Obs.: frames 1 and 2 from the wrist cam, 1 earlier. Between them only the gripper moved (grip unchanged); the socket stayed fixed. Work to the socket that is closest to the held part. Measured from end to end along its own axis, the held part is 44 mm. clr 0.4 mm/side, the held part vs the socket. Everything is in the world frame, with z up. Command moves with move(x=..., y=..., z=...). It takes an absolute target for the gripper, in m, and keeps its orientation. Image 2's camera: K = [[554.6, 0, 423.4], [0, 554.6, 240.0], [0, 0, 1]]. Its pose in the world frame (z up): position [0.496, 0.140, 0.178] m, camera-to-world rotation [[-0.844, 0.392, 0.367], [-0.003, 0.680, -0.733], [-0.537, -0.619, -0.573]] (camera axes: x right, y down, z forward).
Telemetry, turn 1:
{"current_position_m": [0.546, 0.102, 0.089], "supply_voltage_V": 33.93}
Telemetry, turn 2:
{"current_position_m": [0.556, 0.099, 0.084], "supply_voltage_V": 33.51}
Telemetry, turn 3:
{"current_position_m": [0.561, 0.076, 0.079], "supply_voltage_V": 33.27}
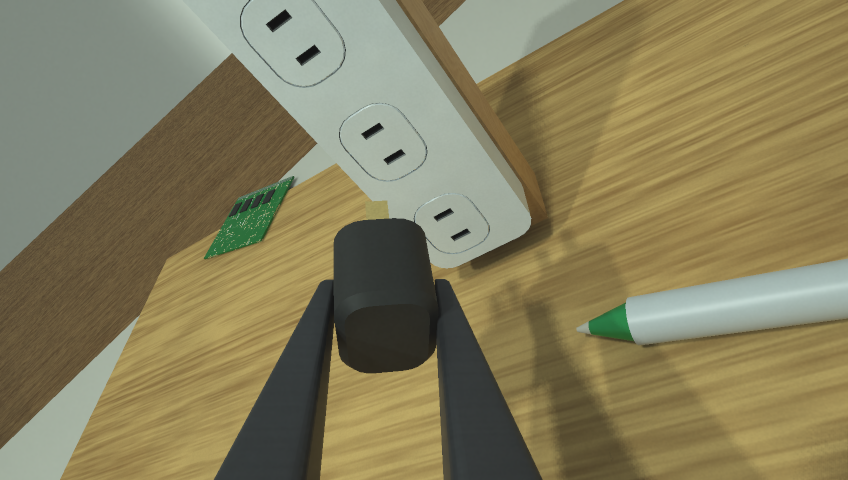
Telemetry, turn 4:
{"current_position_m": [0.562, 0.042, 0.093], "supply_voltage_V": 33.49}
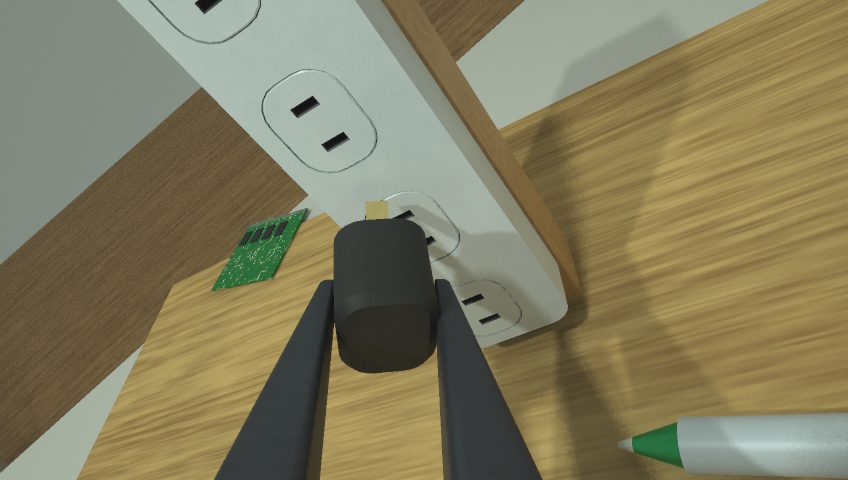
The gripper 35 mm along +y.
move(x=0.562, y=0.077, z=0.093)
